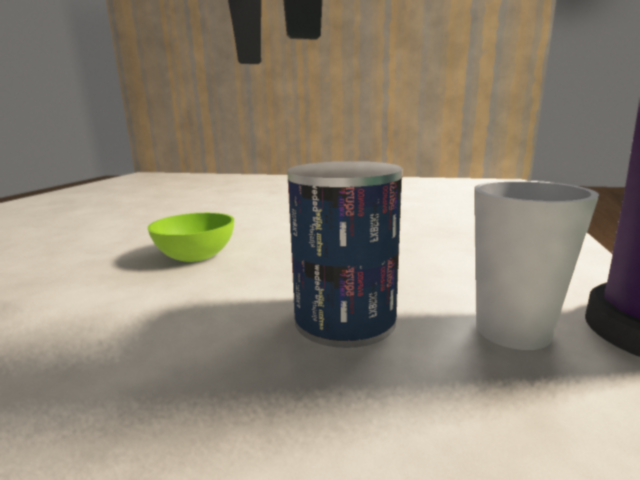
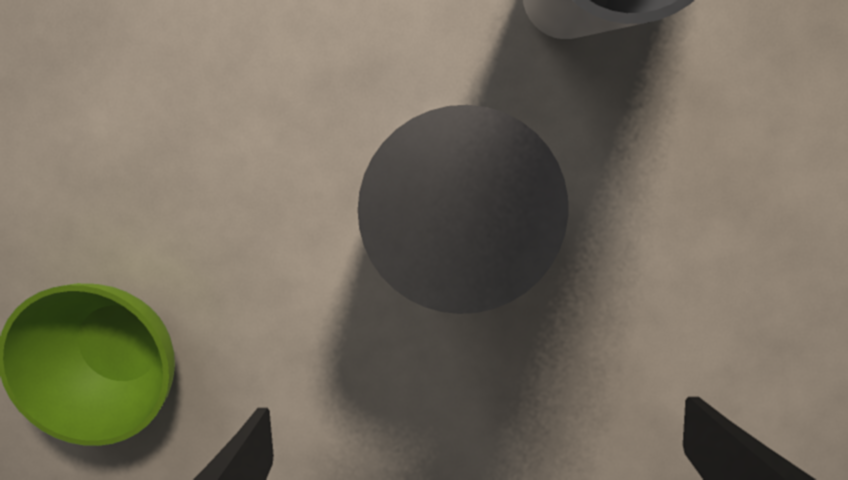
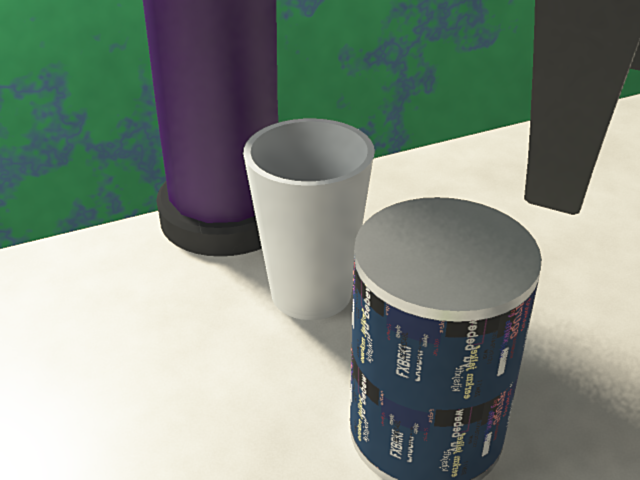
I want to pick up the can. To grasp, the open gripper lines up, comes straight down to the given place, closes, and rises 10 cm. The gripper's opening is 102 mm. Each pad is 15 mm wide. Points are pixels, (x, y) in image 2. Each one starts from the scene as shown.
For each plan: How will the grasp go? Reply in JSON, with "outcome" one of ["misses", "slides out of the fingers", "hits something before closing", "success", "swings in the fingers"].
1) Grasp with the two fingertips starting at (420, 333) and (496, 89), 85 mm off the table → {"outcome": "success"}
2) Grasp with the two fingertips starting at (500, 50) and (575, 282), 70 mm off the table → {"outcome": "slides out of the fingers"}
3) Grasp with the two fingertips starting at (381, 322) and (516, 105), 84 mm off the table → {"outcome": "success"}
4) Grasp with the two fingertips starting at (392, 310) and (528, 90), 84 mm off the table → {"outcome": "success"}
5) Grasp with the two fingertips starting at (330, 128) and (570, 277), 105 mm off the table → {"outcome": "success"}
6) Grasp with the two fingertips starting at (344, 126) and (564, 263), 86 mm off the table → {"outcome": "success"}
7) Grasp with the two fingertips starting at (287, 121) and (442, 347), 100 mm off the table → {"outcome": "slides out of the fingers"}
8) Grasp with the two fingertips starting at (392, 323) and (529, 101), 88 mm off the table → {"outcome": "success"}
